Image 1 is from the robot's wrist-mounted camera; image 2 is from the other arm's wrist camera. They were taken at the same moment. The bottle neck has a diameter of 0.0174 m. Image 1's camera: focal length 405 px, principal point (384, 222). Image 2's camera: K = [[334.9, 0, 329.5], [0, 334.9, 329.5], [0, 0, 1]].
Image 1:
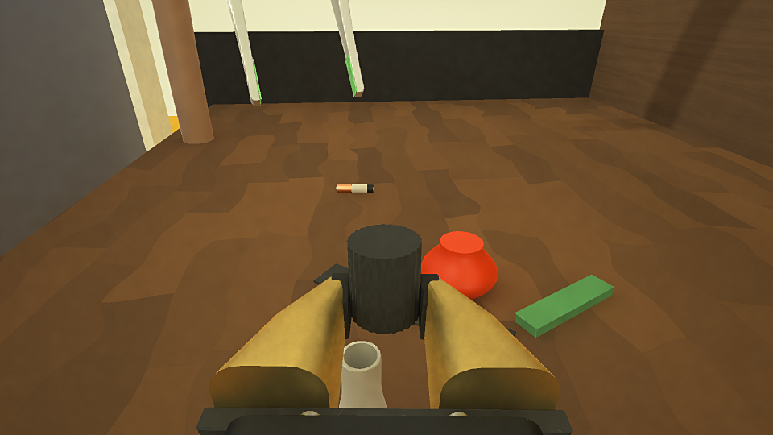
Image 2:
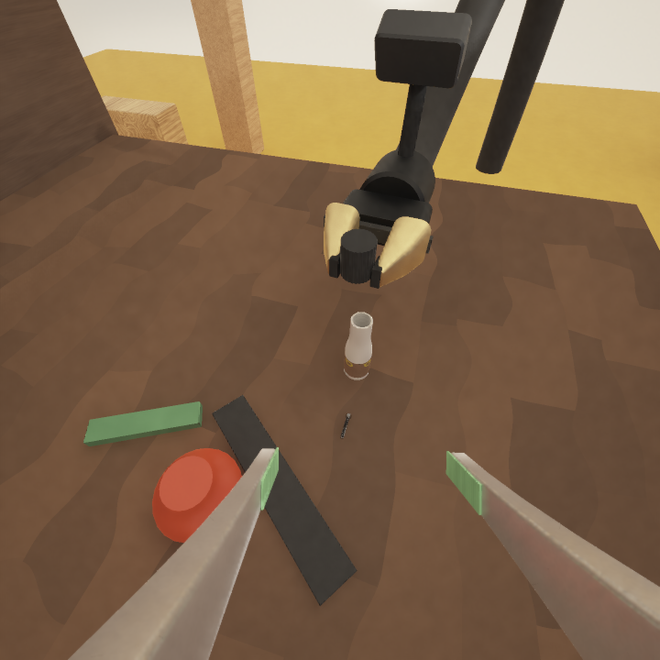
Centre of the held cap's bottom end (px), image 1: (385, 311)
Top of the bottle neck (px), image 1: (360, 355)
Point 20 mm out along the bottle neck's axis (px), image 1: (359, 318)
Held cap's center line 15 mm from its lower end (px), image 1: (384, 274)
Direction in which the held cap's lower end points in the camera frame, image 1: [0.01, 0.91, 0.42]
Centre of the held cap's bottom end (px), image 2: (356, 271)
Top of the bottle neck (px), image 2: (361, 320)
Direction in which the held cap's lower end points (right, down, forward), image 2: [0.02, 0.59, 0.81]
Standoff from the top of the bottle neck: 34.9 mm
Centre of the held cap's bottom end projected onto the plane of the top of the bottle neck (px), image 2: (354, 305)
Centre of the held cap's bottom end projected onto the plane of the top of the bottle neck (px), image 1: (385, 380)

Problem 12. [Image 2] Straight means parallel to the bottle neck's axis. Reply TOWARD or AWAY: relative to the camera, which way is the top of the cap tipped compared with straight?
TOWARD

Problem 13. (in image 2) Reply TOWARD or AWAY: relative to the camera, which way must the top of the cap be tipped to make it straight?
AWAY

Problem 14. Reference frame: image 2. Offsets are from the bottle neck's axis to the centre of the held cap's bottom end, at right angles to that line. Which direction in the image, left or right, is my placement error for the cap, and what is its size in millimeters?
Left, 6.8 mm

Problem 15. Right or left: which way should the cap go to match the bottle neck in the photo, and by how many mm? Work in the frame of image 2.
Right, 6.8 mm

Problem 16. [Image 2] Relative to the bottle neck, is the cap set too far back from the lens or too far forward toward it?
Too far back from the lens, 15.2 mm.

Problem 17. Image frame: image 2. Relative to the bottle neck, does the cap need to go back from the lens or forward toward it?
Forward toward the lens, 15.2 mm.
